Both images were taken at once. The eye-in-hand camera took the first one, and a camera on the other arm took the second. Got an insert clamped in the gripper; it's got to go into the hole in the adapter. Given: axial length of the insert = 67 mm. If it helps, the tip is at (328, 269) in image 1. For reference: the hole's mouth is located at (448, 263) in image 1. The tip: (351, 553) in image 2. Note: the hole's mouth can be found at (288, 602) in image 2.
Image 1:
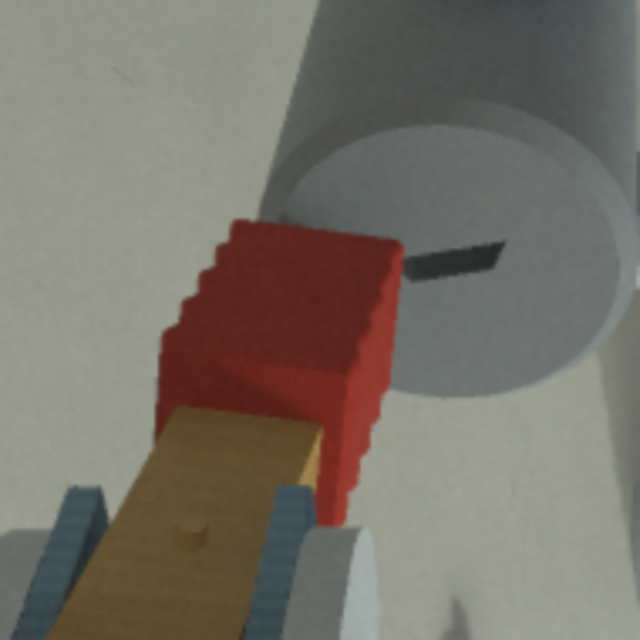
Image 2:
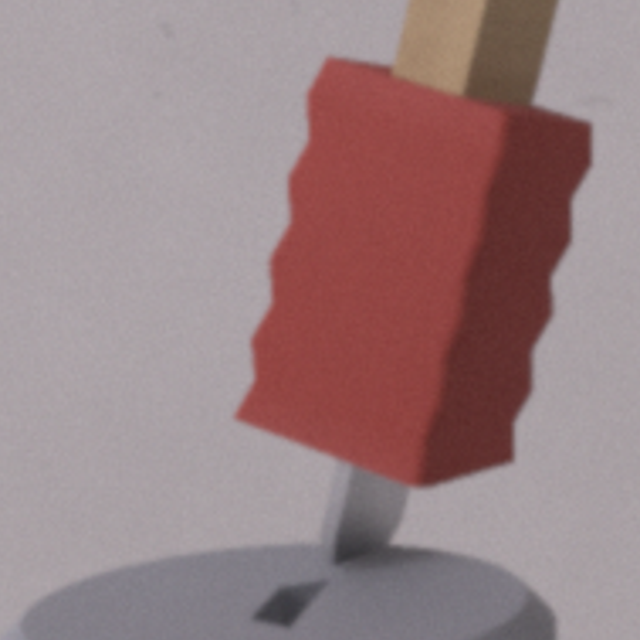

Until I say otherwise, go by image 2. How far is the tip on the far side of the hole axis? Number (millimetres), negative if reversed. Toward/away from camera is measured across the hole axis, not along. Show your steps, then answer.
Image 2: tip at (351, 553), hole at (288, 602)
Image 1: tip at (328, 269), hole at (448, 263)
Let g be the gap along the axis, d the offset away from image 2's camera, and s the offset to the right in image 2
s ≈ 4.2 mm
In image 2 it looks 3.1 mm out along the axis: 0.97 g + 0.26 d = 3.1
In image 1 it looks -10.6 mm across the axis (right is positive): -0.83 d - 0.55 s = -10.6
Solving: g = 0.5 mm, d = 10.0 mm
Answer: 10.0
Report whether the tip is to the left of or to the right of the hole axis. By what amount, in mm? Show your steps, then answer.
Tip at (351, 553), hole at (288, 602)
Gap along the axis ≈ 0.5 mm
Pushed straight in, it lands at (352, 561)
Its miss has a component of 65.6 px right
Scale that way ≈ 15.44 px/mm
Offset = 65.6 / 15.44 = 4.2 mm
Answer: Right, 4.2 mm
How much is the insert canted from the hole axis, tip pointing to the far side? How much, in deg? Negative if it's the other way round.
6
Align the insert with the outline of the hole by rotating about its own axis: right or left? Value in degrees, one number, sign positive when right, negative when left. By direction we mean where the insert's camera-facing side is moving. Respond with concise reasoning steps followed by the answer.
Across its tip, its midline runs from (343, 550) to (360, 557)
Matched to the hole, that would run from (341, 551) to (361, 556)
So it's rolled about 19° left
Answer: 19
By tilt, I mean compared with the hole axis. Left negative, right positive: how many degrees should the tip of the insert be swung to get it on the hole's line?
15°
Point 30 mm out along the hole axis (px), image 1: (415, 512)
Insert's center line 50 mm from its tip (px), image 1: (185, 581)
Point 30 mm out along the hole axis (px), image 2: (265, 121)
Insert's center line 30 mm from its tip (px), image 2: (455, 128)
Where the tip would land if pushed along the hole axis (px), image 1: (329, 265)
